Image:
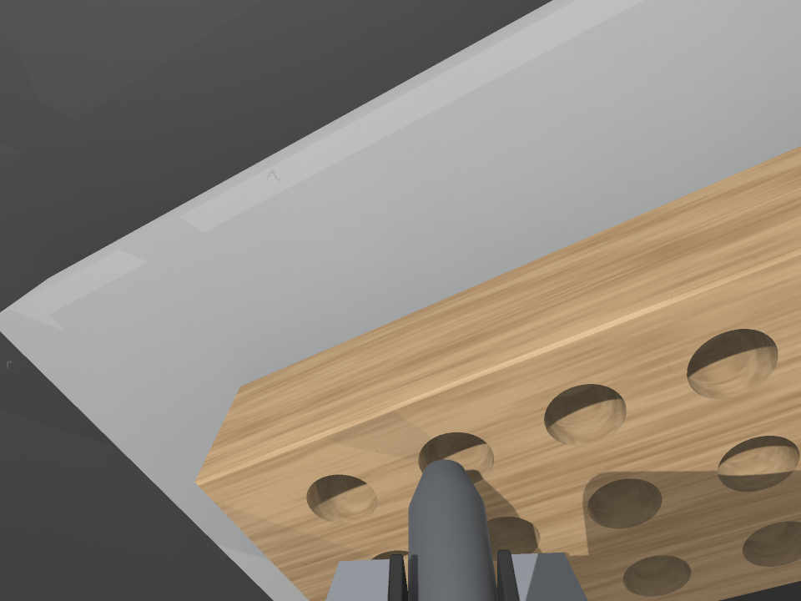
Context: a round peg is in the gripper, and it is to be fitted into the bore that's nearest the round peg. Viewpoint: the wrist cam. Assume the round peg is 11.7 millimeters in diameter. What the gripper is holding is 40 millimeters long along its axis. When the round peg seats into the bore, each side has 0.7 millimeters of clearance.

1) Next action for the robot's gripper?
Move the round peg 2 mm right and 1 mm away from the camera. Then push it straight in.
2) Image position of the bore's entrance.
(456, 460)
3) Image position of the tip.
(444, 475)
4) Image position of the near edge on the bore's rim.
(454, 432)
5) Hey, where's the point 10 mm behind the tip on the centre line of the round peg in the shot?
(448, 527)
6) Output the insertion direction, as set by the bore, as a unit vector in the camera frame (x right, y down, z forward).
[0.03, -0.48, 0.88]
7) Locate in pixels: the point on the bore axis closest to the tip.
(457, 479)
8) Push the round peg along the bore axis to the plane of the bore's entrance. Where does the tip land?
(443, 456)
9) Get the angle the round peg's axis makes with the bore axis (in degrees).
0.5
